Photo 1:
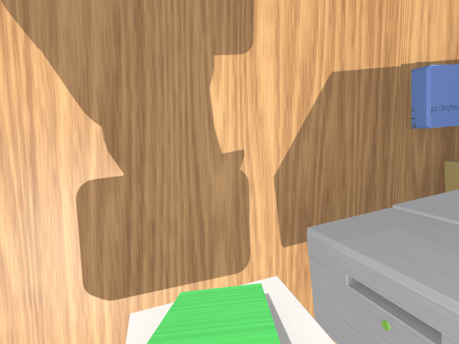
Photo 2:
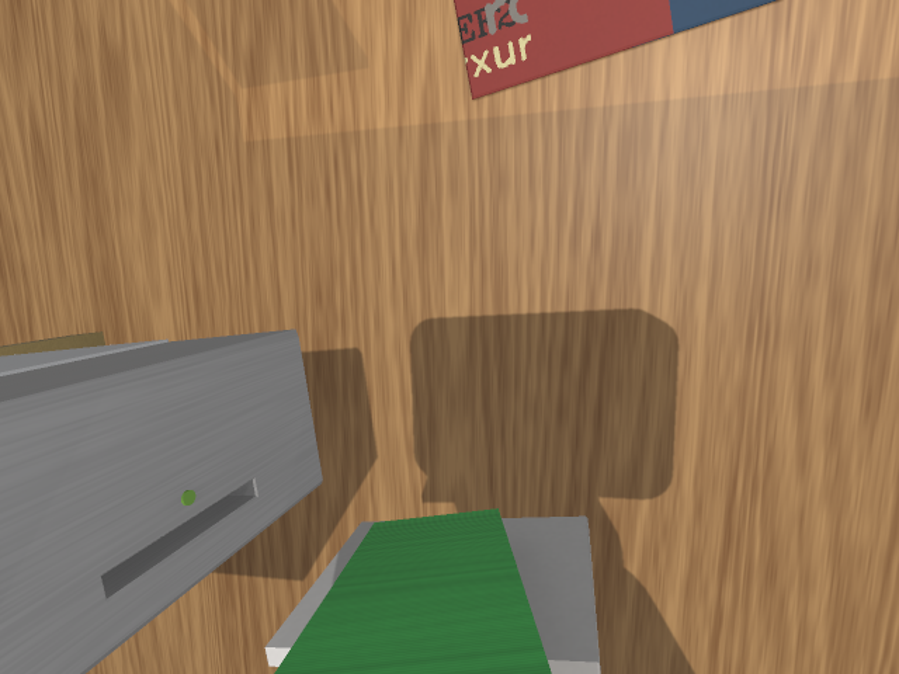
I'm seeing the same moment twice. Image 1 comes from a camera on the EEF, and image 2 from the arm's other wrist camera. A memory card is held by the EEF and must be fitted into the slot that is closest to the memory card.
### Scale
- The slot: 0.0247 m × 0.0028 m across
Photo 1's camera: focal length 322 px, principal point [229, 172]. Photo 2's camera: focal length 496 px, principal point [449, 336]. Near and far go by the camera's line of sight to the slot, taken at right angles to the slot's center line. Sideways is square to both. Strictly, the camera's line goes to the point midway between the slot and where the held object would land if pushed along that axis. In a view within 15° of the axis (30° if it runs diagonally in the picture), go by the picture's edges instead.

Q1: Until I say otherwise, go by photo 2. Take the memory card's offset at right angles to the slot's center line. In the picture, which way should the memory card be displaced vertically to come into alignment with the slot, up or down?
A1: Up
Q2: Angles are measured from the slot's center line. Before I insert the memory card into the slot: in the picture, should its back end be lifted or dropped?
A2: Dropped
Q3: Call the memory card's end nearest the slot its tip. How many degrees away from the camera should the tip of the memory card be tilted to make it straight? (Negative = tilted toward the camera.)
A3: 3°
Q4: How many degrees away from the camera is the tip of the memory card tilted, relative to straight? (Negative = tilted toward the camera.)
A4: -3°
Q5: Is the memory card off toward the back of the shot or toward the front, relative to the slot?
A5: Toward the back
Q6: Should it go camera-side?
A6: Yes.
